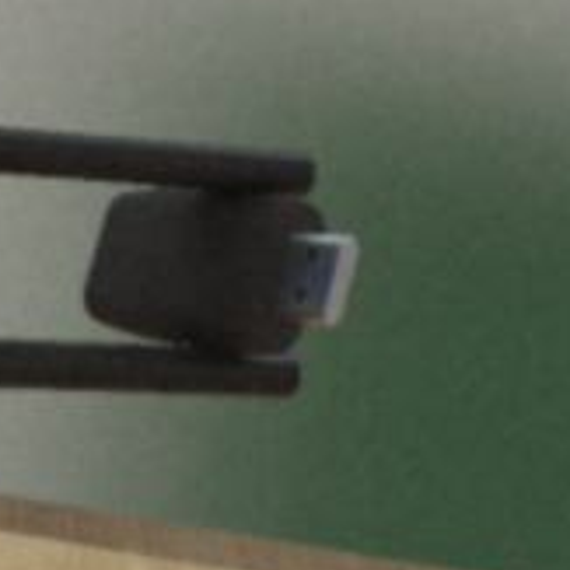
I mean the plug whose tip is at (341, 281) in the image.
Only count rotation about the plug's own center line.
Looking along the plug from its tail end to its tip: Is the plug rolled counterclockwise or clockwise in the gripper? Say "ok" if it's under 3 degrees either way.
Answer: Counterclockwise

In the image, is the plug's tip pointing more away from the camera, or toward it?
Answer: Toward

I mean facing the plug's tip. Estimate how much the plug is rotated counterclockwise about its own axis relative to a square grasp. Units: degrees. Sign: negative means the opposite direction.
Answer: -16

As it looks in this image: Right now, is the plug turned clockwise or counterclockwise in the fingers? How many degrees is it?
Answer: 16 degrees clockwise

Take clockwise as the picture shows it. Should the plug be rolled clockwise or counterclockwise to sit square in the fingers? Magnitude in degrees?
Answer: 16 degrees counterclockwise
